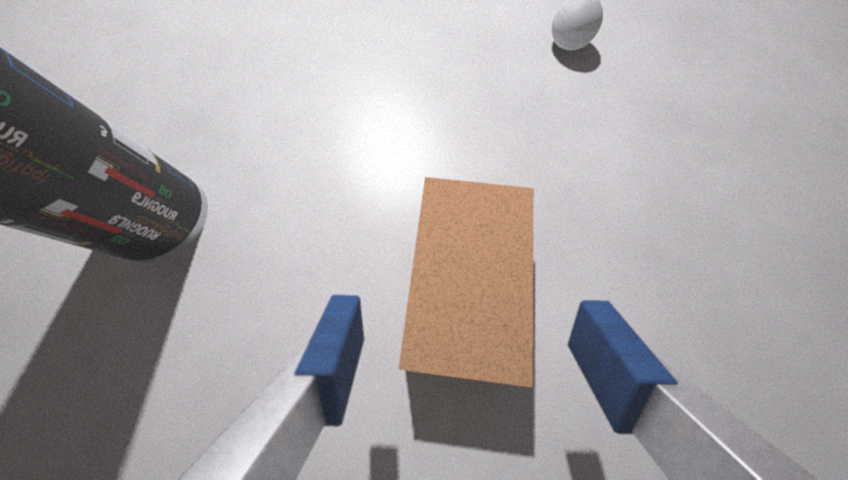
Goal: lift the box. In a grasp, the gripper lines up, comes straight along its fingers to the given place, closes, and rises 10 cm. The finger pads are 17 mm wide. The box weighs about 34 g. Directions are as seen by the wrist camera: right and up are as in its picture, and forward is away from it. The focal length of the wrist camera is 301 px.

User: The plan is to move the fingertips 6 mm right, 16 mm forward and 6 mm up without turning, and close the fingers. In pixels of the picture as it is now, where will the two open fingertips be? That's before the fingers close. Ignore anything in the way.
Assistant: (387, 291) and (567, 295)

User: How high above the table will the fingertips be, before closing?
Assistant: 39 mm

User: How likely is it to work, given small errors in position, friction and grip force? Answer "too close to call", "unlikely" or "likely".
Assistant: unlikely

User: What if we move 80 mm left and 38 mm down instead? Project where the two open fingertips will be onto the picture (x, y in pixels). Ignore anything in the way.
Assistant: (119, 434) and (327, 440)

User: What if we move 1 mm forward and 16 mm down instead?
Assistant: (363, 365) and (571, 370)
